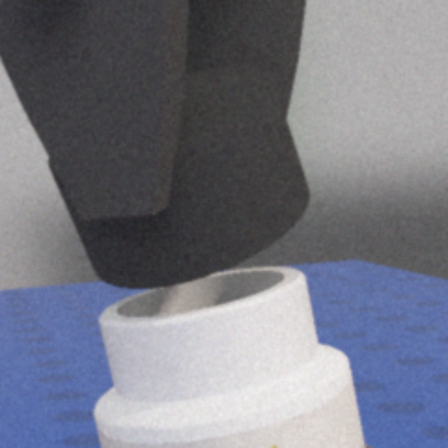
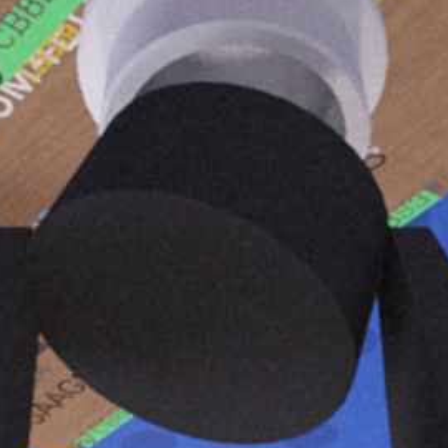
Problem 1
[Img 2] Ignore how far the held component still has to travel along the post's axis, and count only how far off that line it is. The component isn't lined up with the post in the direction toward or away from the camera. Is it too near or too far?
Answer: Too far

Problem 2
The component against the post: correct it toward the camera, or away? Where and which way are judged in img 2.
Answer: toward the camera

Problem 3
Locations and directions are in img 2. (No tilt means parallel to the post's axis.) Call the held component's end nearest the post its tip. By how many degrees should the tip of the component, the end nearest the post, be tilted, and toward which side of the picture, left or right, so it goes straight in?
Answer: 18° to the left

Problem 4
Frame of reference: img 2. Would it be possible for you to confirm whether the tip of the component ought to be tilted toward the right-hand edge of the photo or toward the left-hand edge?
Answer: It ought to be tilted toward the left-hand edge.

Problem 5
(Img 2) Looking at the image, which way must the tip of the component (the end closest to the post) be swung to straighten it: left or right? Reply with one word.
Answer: left
